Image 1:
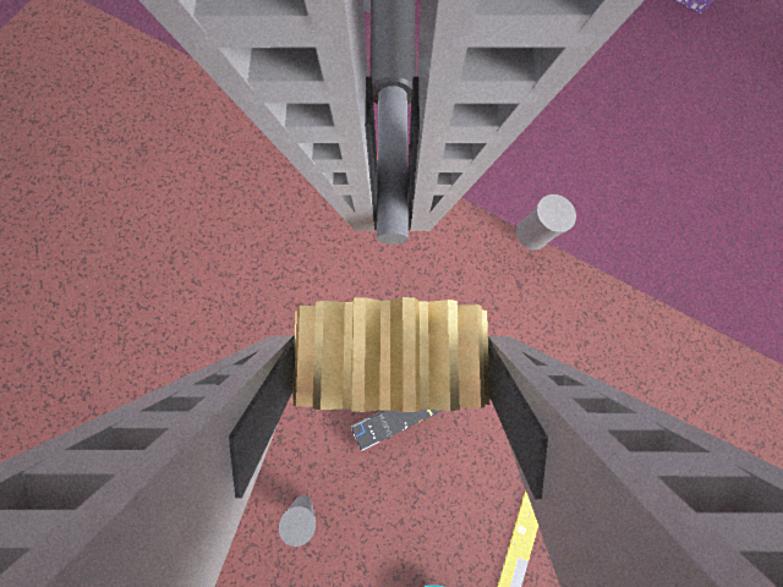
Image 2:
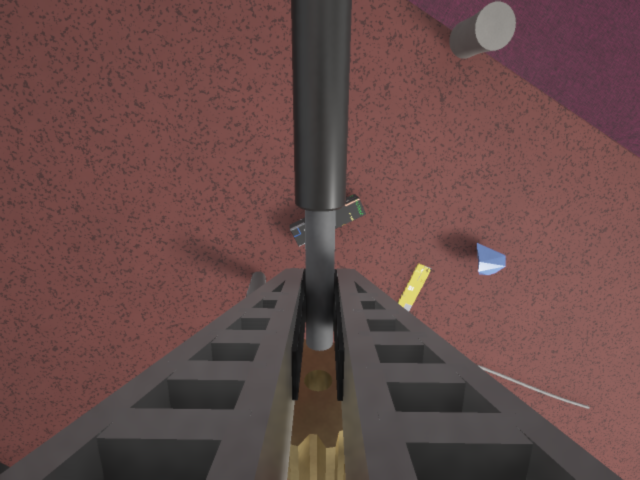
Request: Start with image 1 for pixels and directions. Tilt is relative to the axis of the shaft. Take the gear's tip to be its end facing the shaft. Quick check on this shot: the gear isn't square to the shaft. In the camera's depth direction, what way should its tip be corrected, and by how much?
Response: Away from the camera, 3°
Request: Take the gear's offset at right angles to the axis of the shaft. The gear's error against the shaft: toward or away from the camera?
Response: Away
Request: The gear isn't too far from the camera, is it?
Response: Yes, it is.
